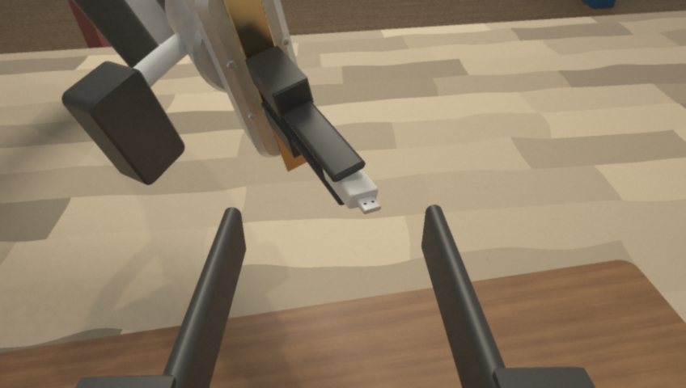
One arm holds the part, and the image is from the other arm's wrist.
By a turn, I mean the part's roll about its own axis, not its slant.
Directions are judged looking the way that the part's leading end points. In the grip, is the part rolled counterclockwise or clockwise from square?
Counterclockwise

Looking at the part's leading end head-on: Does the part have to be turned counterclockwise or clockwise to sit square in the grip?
Counterclockwise

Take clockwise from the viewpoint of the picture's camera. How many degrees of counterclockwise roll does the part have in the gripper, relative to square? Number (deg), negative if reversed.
-20
